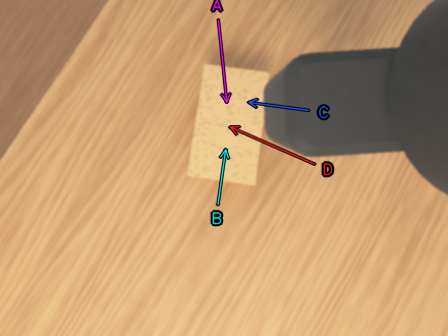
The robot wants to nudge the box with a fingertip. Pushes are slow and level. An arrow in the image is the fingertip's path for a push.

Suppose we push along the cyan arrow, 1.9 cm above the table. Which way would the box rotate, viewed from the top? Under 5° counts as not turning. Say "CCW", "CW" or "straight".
straight
